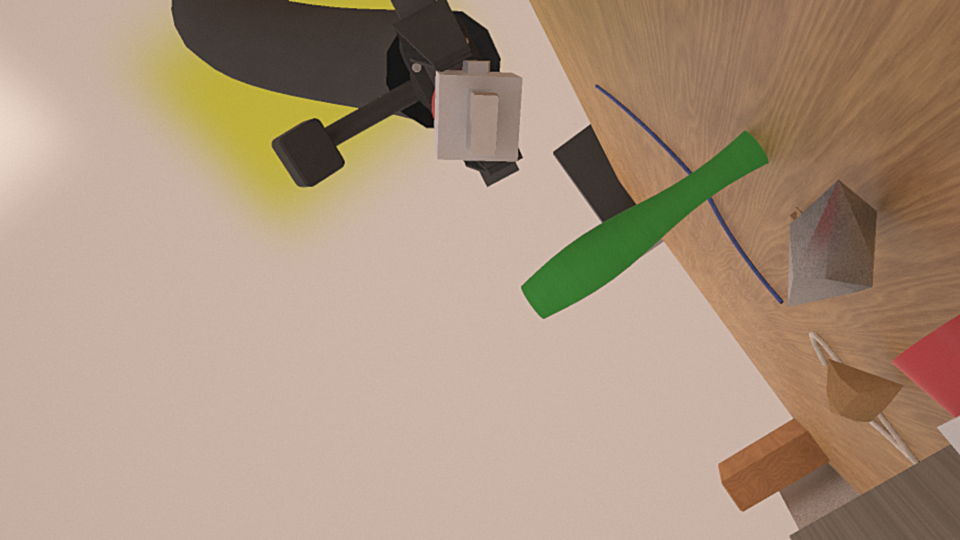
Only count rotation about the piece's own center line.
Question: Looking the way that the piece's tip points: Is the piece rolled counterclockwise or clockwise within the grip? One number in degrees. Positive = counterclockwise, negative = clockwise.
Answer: 30
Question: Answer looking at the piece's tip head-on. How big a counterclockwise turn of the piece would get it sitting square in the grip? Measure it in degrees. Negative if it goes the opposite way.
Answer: 30
